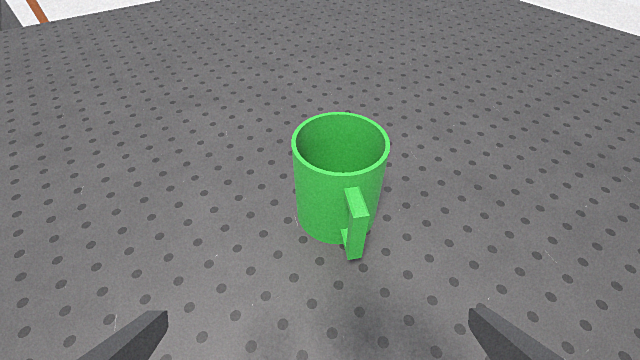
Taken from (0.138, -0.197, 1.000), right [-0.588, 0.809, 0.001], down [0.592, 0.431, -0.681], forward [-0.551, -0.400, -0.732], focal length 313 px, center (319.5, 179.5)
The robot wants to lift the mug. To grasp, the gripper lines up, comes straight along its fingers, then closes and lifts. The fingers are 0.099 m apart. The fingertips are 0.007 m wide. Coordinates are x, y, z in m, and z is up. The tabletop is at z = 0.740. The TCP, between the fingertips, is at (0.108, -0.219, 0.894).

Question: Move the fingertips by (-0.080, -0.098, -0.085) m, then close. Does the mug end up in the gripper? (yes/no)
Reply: no

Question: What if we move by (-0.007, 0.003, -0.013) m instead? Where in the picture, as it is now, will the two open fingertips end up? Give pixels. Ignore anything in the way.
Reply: (200, 320) and (469, 318)

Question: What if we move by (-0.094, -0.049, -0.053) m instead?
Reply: (269, 187) and (414, 186)

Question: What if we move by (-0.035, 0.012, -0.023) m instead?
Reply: (274, 287) and (504, 285)
